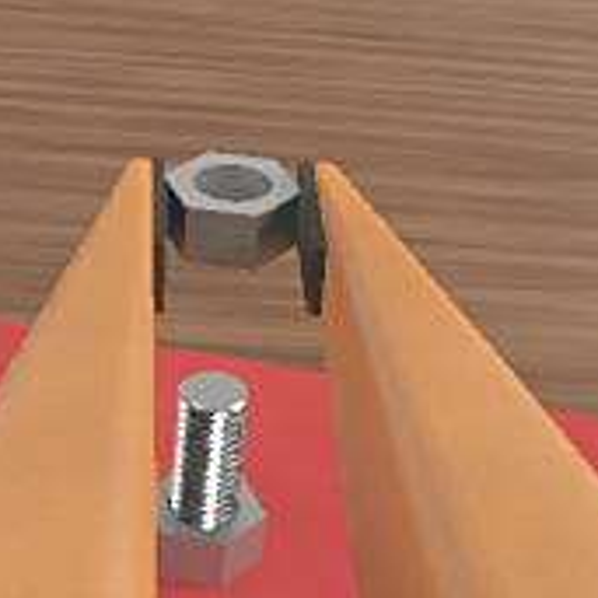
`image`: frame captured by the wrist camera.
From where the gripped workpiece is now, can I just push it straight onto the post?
Yes. It's lined up and straight, so slide it straight on.
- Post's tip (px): [214, 389]
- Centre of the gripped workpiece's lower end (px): [228, 239]
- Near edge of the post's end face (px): [212, 409]
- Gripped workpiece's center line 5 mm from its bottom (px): [231, 197]
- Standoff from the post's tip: 19.5 mm
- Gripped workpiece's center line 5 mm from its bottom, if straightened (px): [232, 197]
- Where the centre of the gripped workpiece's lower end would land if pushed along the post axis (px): [214, 389]
